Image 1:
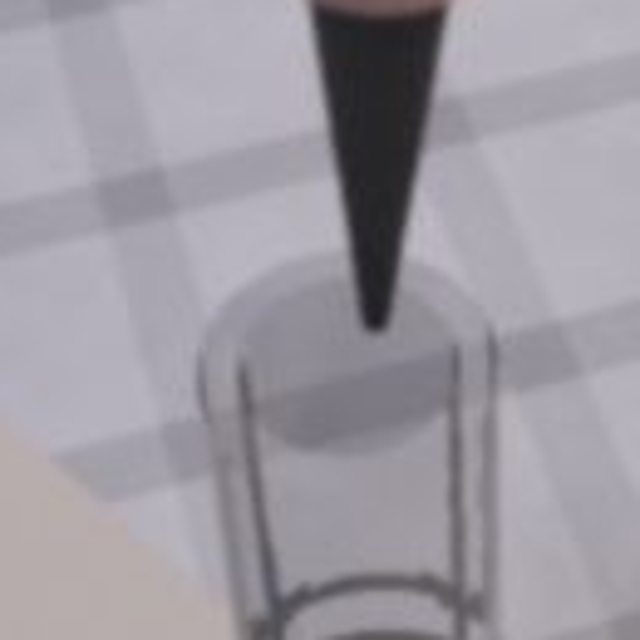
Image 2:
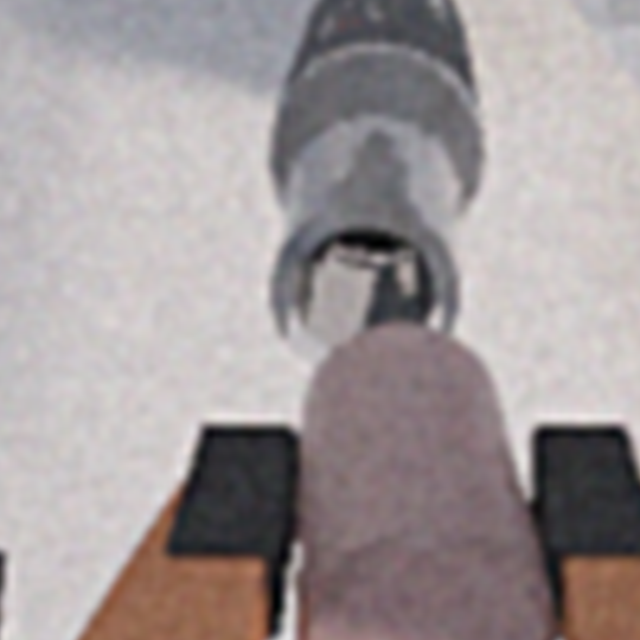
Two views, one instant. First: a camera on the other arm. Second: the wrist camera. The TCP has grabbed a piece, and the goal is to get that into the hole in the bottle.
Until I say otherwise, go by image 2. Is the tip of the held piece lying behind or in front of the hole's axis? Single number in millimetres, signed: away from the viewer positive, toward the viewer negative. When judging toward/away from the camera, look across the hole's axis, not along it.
-4

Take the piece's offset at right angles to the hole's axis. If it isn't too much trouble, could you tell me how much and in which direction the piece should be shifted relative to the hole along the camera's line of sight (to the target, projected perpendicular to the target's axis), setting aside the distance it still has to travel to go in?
4 mm away from the camera

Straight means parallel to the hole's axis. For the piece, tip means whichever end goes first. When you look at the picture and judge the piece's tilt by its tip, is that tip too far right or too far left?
The tip is too far left.
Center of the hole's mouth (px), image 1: (347, 364)
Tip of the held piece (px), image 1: (375, 322)
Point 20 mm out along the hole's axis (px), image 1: (332, 187)
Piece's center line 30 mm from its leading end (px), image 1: (378, 45)
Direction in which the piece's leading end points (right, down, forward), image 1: [-0.03, 0.75, 0.66]
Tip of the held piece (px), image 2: (386, 267)
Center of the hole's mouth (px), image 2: (364, 294)
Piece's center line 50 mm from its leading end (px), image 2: (406, 455)
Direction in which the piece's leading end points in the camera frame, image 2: [-0.05, -0.33, 0.94]
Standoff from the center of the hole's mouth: 0 mm
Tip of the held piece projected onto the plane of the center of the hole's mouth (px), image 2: (386, 266)
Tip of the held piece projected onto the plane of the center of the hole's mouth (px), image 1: (375, 324)

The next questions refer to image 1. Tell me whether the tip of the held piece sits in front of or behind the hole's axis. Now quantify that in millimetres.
Behind, 4 mm

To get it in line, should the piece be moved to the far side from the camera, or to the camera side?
To the camera side, 4 mm.

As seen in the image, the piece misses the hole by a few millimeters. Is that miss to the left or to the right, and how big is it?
To the right, 2 mm
